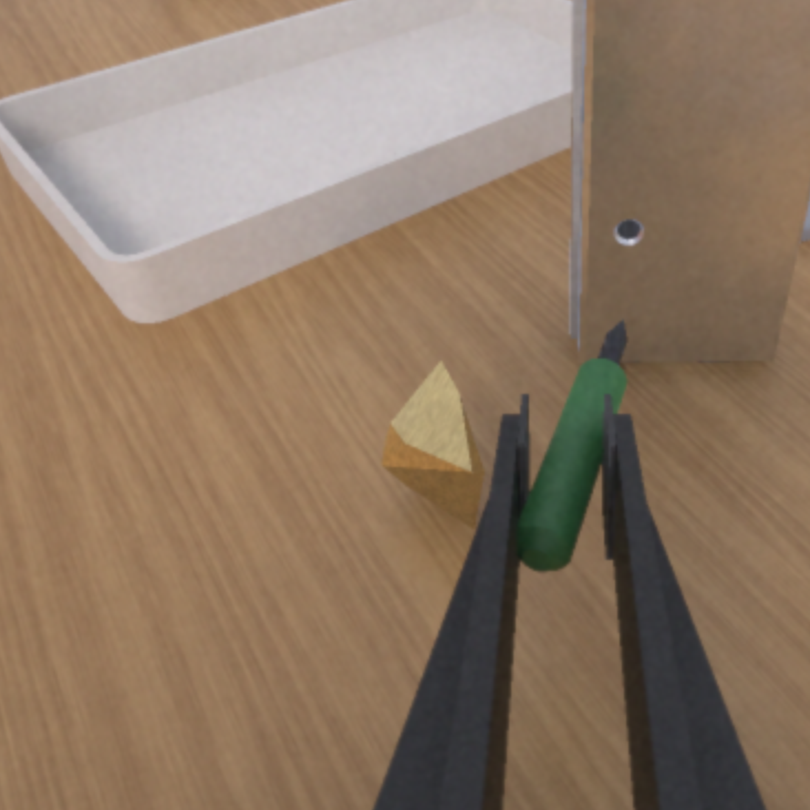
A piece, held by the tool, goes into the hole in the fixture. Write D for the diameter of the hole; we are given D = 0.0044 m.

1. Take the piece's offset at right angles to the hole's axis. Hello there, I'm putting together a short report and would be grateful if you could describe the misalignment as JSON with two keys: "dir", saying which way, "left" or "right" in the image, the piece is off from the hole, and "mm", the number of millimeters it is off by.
{"dir": "left", "mm": 3}

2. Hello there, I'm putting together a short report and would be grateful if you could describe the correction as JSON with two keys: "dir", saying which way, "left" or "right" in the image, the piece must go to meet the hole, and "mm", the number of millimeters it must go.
{"dir": "right", "mm": 3}

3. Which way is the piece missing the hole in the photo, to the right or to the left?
It's missing it to the left.

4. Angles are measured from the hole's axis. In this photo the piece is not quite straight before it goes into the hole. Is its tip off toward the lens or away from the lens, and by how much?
Away from the lens, 9°

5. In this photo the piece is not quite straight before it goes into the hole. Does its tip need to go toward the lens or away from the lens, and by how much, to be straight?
Toward the lens, 9°

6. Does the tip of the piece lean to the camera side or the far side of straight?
It leans to the far side, by 9°.

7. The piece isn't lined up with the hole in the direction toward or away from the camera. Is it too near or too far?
Too near

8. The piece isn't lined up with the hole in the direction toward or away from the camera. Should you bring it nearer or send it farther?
Farther

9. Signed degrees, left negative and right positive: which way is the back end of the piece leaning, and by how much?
-14°

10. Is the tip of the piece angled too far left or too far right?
Too far right
